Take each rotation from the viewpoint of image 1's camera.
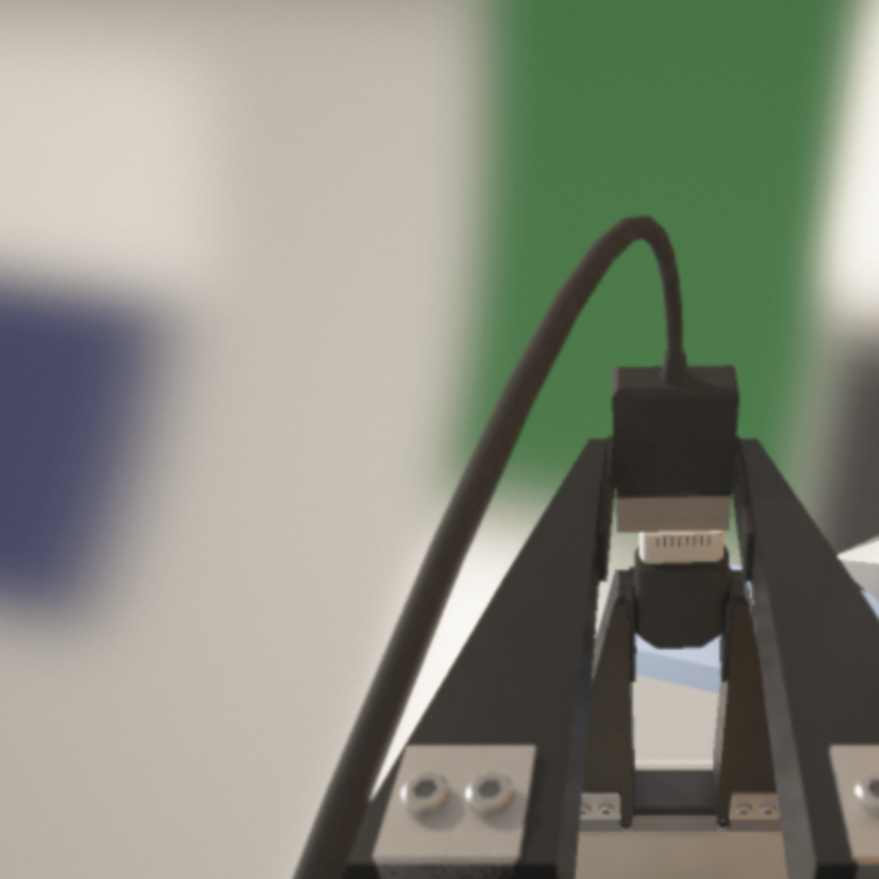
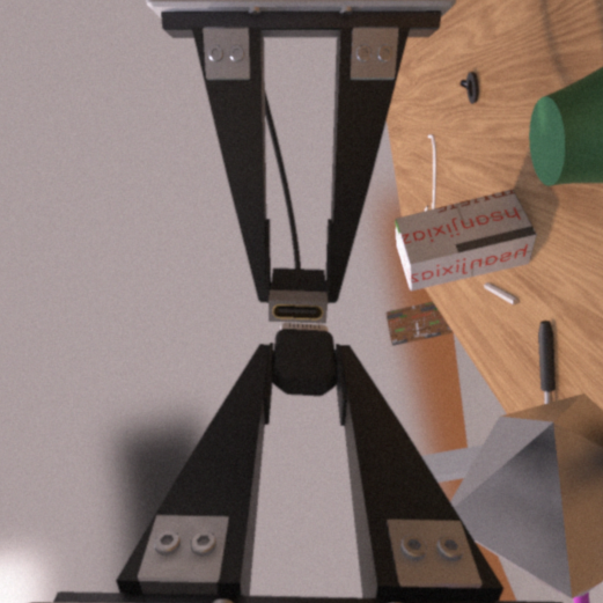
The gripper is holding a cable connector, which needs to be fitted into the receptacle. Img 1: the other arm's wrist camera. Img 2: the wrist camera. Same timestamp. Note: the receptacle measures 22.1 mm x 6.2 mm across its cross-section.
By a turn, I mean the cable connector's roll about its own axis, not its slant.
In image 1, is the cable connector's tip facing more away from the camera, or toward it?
Toward
